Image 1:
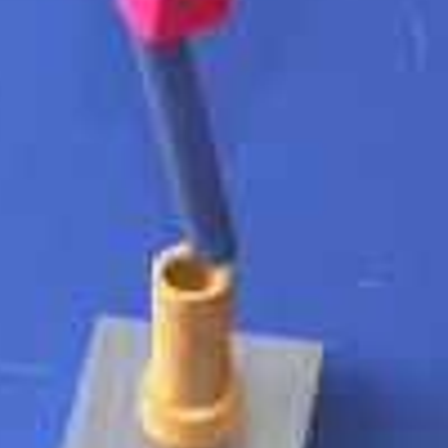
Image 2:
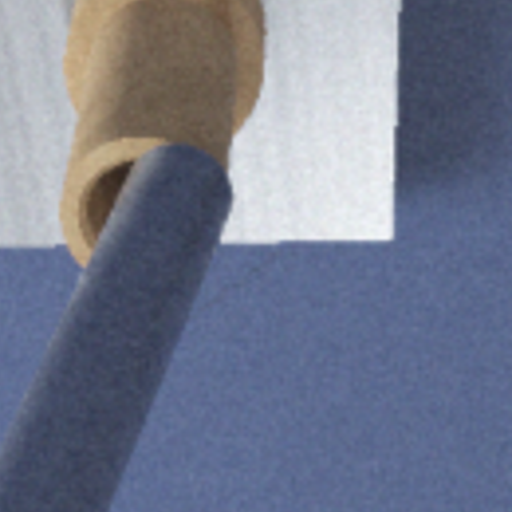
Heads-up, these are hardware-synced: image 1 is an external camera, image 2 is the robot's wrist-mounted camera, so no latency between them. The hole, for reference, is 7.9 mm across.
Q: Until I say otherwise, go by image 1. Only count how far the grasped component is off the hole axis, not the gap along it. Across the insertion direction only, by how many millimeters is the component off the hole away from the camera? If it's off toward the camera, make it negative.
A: +2.3 mm
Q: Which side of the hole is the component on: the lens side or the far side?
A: the far side
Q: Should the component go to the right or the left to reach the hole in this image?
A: The left
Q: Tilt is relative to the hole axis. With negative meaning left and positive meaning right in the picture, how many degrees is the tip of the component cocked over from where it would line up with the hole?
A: 10°
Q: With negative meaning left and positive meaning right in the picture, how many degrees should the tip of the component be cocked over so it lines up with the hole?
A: -10°
